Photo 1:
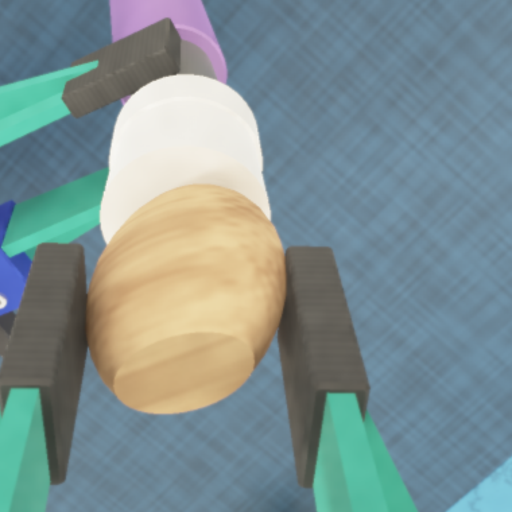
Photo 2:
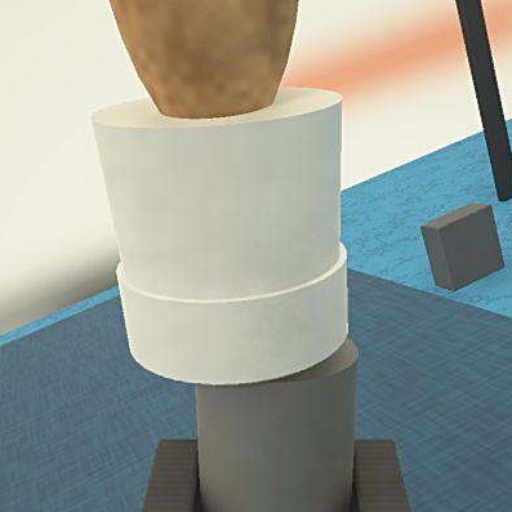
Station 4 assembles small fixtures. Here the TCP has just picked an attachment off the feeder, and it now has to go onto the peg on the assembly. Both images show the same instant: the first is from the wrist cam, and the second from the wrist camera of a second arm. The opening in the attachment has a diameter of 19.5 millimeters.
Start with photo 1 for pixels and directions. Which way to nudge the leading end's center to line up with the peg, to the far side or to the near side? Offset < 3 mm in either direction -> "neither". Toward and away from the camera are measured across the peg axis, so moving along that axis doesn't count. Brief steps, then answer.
Photo 1: leading end at (186, 140), peg at (189, 157)
Photo 2: leading end at (239, 332), peg at (276, 349)
Let g be the gap along the axis, d the offset away from photo 1's camera, and s the offset to the right in photo 1
s ≈ 0.1 mm
In photo 1 it looks -3.0 mm out along the axis: 0.51 g + 0.86 d = -3.0
In photo 2 it looks 1.9 mm out along the axis: 0.93 g - 0.1 d + 0.35 s = 1.9
Solving: g = 1.5 mm, d = -4.4 mm
Answer: Far side
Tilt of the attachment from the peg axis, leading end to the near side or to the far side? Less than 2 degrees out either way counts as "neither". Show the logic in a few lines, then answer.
If it were straight, the attachment would be seen about 29° from end-on
It's seen about 28° from end-on
Its back end leans 29 - 28 = 1° to the near side, so its leading end points to the far side
Answer: neither
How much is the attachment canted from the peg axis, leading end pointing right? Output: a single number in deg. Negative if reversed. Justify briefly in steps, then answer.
Leading end at (186, 140)
50 mm back along its center line: (183, 345)
If it were straight, that would be at (233, 347)
The difference has a component of 48.1 px left
At about 8.77 px/mm, that's 48.1 / 8.77 = 5.5 mm
Its back end leans asin(5.5 / 50) = 6° that way, so its leading end points right
Answer: 6
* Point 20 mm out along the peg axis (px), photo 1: (204, 222)
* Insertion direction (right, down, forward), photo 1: [-0.11, -0.52, 0.85]
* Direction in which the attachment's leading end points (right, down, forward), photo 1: [0.01, -0.51, 0.86]
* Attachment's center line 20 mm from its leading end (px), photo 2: (221, 152)
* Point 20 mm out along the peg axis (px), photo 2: (276, 165)
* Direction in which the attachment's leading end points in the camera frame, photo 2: [0.06, 0.88, 0.47]
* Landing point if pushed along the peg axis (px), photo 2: (239, 345)
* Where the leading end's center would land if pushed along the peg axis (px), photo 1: (185, 136)
